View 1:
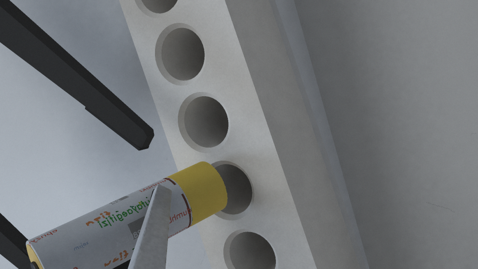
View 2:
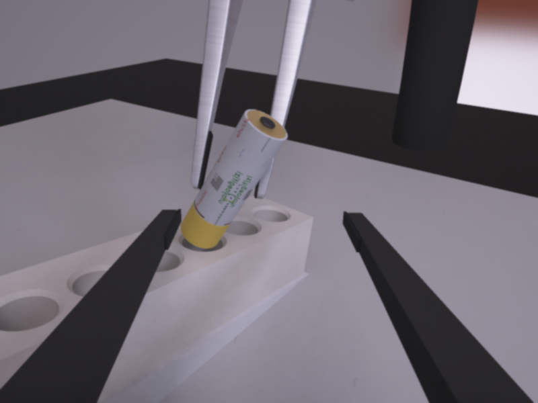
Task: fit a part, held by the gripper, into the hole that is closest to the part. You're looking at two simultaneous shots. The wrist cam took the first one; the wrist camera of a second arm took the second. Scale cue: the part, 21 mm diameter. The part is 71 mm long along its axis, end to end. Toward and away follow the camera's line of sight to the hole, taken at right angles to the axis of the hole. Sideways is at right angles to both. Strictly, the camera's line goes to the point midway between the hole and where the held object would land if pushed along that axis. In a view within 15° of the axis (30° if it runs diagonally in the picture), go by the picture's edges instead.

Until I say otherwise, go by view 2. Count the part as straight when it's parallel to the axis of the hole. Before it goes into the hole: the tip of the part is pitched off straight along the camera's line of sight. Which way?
Away from the lens
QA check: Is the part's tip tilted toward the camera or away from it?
The tip is tilted 17° away from the camera.
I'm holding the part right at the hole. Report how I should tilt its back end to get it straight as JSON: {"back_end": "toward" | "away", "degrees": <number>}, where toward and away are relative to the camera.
{"back_end": "away", "degrees": 17}
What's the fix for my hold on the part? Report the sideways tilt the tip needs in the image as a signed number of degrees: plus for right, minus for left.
21°
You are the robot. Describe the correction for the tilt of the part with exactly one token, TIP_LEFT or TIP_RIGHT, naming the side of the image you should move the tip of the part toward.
TIP_RIGHT
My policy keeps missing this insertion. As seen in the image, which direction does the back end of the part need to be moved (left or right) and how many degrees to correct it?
Left, 21 degrees
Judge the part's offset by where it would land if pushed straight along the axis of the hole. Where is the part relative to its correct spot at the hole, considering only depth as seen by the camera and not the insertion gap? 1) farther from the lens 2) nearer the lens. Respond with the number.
2
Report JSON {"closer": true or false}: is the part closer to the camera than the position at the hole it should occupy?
{"closer": true}
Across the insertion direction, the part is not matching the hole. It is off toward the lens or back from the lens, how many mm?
Toward the lens, 4 mm.
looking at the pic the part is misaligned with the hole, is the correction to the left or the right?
to the right
